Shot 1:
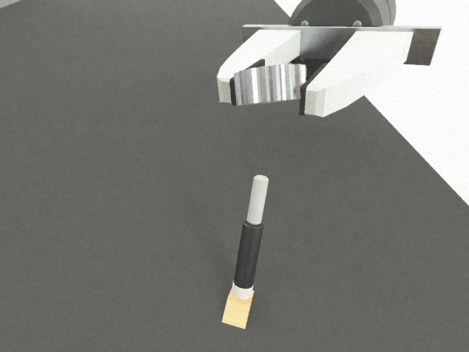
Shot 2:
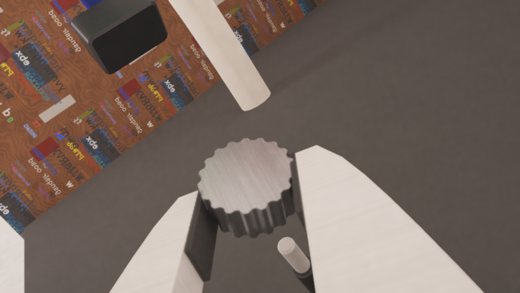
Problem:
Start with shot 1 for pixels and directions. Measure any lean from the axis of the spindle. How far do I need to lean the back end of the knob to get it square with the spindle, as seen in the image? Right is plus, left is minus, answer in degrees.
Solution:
13.8°
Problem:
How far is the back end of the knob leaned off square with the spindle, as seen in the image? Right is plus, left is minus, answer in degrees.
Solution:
-13.8°
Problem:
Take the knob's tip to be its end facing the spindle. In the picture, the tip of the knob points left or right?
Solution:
right
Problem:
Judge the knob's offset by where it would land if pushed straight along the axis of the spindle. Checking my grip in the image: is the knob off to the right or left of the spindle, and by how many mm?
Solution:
Left, 1.4 mm
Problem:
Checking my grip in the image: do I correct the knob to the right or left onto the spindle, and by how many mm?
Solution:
Right, 1.4 mm
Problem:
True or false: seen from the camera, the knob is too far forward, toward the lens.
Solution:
True
